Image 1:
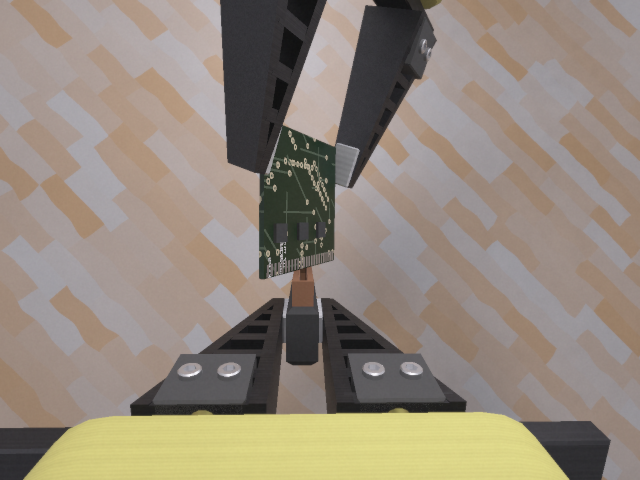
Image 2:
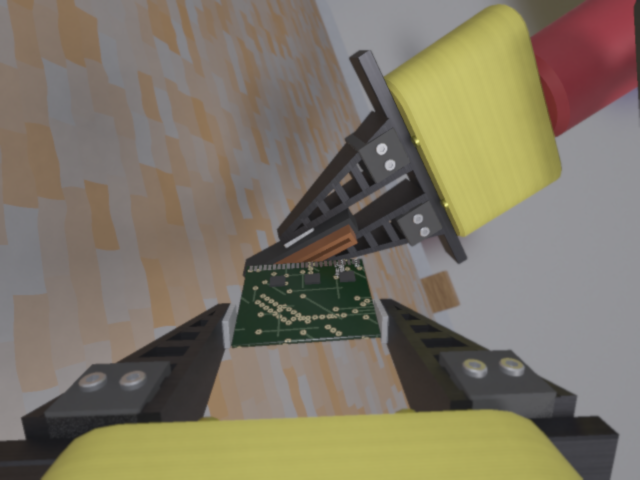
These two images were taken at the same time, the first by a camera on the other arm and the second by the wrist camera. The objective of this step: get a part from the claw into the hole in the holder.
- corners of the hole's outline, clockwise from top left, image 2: (251, 289), (348, 238), (350, 241), (253, 291)
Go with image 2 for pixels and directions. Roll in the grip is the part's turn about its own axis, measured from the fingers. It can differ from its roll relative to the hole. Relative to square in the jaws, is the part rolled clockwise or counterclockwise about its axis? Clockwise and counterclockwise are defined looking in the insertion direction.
counterclockwise
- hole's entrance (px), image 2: (299, 266)
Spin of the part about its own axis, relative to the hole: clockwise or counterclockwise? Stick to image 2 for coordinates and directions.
clockwise
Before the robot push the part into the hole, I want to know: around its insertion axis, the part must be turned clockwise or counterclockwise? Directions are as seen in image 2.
Counterclockwise
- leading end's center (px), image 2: (304, 263)
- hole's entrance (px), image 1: (303, 267)
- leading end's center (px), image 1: (303, 268)
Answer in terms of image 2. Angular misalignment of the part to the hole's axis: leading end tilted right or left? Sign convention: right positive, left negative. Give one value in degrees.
0
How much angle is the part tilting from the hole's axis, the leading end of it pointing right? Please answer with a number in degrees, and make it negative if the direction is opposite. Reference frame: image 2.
0
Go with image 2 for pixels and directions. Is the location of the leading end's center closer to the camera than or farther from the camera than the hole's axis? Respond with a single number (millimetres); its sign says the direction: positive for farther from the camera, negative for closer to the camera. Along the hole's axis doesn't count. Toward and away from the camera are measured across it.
-2
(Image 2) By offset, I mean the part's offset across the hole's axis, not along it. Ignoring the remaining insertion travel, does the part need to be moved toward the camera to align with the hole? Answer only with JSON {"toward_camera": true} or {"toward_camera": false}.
{"toward_camera": false}
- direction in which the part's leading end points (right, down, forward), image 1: [-0.01, 1.00, 0.07]
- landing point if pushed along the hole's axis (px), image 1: (303, 268)
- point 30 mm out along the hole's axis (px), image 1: (303, 180)
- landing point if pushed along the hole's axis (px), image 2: (304, 263)
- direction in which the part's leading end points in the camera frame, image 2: [-0.05, -0.53, 0.85]
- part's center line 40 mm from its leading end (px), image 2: (306, 331)
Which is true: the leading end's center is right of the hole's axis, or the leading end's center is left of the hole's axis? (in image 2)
right
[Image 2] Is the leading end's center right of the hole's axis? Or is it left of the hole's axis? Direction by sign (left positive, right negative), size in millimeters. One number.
-2
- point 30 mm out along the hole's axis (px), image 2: (299, 314)
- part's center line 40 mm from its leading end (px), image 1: (304, 149)
